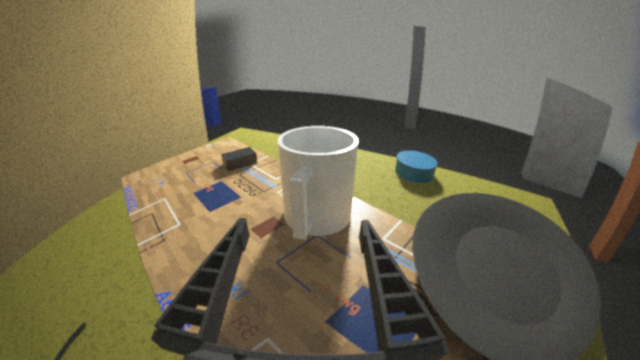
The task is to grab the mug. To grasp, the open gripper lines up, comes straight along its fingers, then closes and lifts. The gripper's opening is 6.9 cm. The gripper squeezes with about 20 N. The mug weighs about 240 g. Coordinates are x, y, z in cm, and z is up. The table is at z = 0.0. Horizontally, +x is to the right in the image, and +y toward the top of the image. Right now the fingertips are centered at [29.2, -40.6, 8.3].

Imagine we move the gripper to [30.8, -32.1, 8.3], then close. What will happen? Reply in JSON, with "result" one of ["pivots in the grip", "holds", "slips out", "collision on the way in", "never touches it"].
{"result": "holds"}

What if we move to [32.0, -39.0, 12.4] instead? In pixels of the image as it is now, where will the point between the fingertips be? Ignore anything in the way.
[350, 155]

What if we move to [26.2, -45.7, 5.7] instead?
[245, 320]
